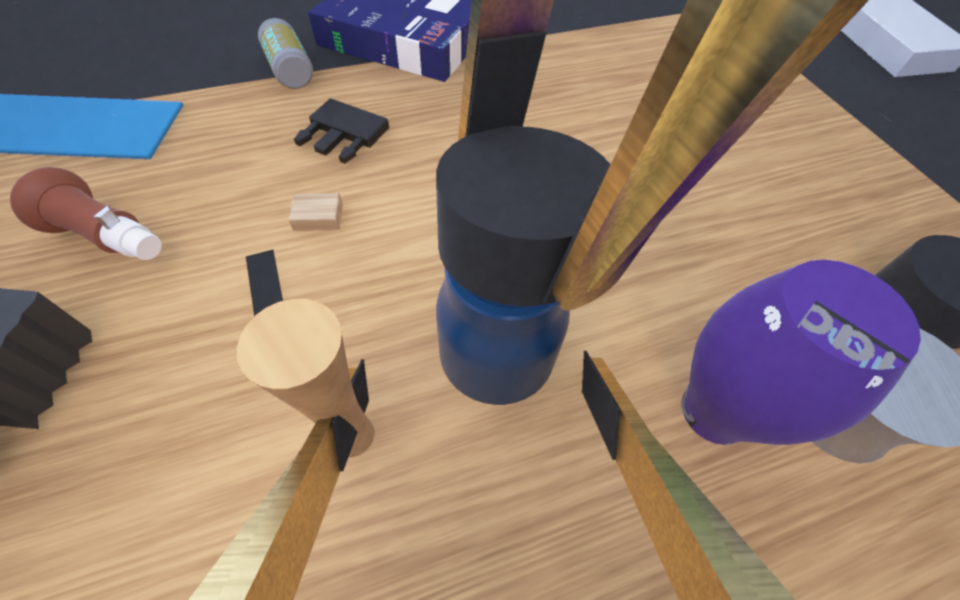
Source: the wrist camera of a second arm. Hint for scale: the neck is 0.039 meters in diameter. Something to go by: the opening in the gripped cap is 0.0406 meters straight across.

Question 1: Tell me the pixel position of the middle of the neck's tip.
[509, 263]
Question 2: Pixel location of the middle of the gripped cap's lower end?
[517, 244]
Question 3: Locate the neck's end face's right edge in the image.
[571, 272]
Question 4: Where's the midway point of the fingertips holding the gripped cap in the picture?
[526, 226]
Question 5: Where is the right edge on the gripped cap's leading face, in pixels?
[596, 255]
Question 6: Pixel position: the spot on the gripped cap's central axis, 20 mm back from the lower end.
[526, 184]
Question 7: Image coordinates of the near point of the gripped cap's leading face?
[508, 305]
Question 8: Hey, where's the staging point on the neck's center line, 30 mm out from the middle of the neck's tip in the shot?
[519, 189]
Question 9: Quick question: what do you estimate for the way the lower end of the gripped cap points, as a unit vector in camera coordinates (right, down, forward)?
[-0.05, 0.63, 0.78]
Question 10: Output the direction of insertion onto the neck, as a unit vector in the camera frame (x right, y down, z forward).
[-0.03, 0.54, 0.84]
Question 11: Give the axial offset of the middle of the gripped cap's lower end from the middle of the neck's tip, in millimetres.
12.7 mm
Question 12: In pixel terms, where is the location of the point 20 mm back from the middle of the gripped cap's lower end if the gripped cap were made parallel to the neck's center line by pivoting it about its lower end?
[525, 190]
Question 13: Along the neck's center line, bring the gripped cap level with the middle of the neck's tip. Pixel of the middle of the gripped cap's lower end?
[513, 272]
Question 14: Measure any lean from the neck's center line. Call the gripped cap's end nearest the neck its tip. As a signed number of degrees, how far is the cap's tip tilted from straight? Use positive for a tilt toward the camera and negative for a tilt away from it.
+6°
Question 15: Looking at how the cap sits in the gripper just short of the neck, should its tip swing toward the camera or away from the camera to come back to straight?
Its tip should swing 6° away from the camera.
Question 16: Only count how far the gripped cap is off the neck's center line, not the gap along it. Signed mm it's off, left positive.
-1.6 mm
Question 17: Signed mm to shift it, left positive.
1.6 mm
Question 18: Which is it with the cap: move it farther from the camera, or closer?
Move it farther from the camera, 3.2 mm.
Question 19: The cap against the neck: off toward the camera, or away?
toward the camera
